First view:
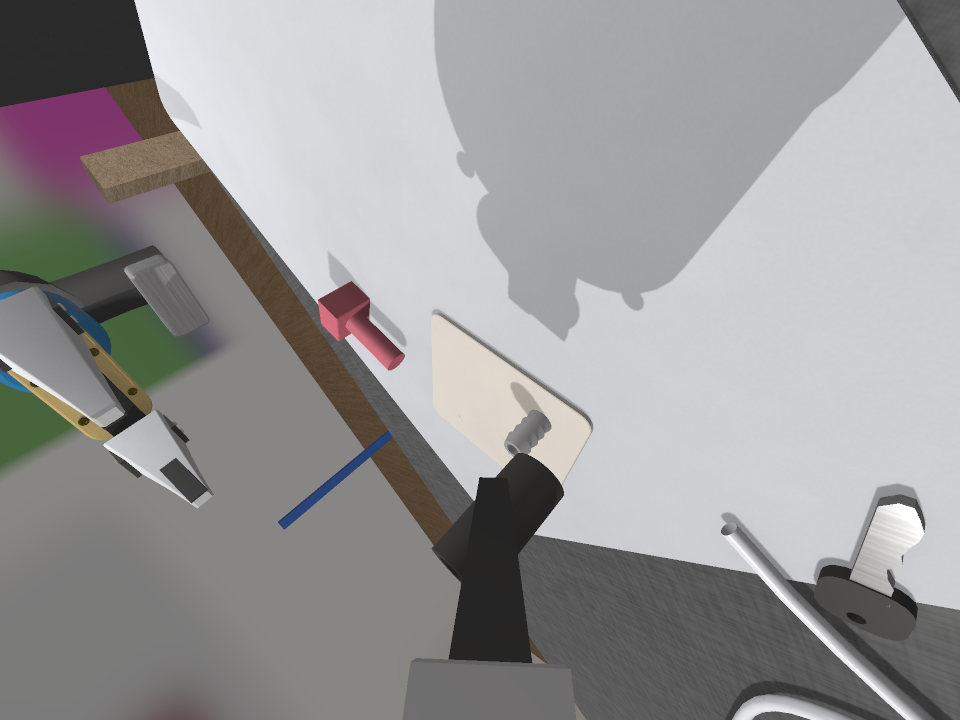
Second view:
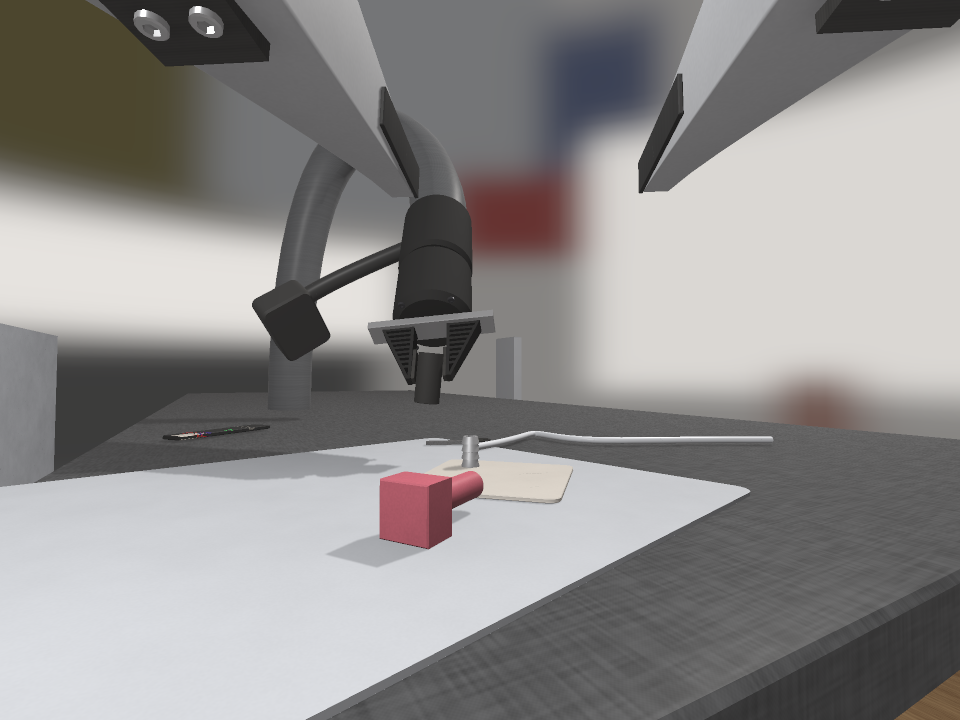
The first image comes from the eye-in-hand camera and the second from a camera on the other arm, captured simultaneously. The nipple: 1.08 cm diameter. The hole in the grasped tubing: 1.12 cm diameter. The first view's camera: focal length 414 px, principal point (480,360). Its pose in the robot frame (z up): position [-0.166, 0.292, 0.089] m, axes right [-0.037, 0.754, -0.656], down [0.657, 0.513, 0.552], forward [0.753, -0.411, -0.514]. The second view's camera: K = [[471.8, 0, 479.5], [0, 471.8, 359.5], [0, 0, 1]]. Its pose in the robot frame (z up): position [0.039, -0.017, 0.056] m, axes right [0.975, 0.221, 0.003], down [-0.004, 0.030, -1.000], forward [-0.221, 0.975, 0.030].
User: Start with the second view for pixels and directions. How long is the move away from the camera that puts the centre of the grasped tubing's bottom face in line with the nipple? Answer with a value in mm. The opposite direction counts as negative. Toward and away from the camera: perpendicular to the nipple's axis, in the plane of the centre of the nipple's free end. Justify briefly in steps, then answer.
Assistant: The second view: leading end at (426,402), nipple at (470,436)
The first view: leading end at (539,474), nipple at (512,449)
Let g be the gap along the axis, d the offset away from the second view's camera, and s the offset to the right in the second view
s ≈ -27.2 mm
In the second view it looks 21.5 mm out along the axis: 0.99 g + 0.13 d + 0.01 s = 21.5
In the first view it looks 9.6 mm across the axis (right is positive): 0.85 d + 0.52 s = 9.6
Solving: g = 18.3 mm, d = 27.9 mm
Answer: -27.9
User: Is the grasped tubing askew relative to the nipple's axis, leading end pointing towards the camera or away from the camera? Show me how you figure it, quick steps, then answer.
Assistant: If it were straight, the grasped tubing would be seen about 87° from end-on
It's seen about 84° from end-on
Its rear end leans 87 - 84 = 3° towards the camera, so its leading end points away from the camera
Answer: away
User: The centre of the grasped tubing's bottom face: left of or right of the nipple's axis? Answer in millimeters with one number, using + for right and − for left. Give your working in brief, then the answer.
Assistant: Leading end at (426,402), nipple at (470,436)
Gap along the axis ≈ 18.1 mm
Pushed straight on, it lands at (426,430)
Its miss has a component of 44.1 px left
Scale that way ≈ 1.62 px/mm
Offset = 44.1 / 1.62 = 27.2 mm
Answer: -27.2
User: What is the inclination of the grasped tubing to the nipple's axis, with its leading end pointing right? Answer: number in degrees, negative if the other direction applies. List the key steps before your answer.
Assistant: Leading end at (426,402)
30 mm back along its center line: (430,356)
If it were straight, that would be at (426,356)
The difference has a component of 4.2 px right
At about 1.55 px/mm, that's 4.2 / 1.55 = 2.7 mm
Its rear end leans asin(2.7 / 30) = 5° that way, so its leading end points left
Answer: -5
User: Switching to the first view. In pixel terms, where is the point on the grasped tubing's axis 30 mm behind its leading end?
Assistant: (463,566)
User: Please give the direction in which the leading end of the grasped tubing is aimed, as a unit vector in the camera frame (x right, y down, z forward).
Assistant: [0.67, -0.61, 0.43]
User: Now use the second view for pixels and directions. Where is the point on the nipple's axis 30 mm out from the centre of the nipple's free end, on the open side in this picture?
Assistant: (470,385)
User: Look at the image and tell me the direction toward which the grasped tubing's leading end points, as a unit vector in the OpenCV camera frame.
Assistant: [-0.10, 1.00, 0.01]
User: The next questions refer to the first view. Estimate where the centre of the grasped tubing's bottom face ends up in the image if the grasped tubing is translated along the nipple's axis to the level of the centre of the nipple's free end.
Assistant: (575,431)
